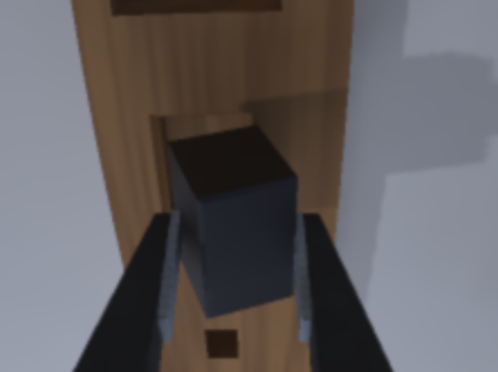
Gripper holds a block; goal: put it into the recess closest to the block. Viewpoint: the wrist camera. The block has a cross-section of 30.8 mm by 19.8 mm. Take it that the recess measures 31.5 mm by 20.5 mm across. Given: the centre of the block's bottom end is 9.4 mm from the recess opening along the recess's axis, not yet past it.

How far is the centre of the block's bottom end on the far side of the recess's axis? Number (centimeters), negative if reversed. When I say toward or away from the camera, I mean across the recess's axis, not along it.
-0.32
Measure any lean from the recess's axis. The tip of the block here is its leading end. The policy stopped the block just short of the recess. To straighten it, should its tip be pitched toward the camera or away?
Its tip should be pitched toward the camera.
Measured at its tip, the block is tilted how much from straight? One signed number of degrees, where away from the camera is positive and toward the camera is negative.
+8°
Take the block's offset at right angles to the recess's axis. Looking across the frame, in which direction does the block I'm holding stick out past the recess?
To the right.
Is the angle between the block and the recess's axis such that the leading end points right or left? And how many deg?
left, 19 degrees
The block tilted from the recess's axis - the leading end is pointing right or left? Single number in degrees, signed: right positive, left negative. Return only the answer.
-19
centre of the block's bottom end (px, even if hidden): (215, 191)
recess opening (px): (207, 175)
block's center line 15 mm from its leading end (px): (237, 230)
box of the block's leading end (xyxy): [170, 126, 254, 250]
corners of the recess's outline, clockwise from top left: (158, 120), (249, 119), (251, 222), (171, 223)
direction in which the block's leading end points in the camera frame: [-0.34, -0.47, 0.81]
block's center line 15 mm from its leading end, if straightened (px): (212, 238)
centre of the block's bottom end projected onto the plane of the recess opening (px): (217, 165)
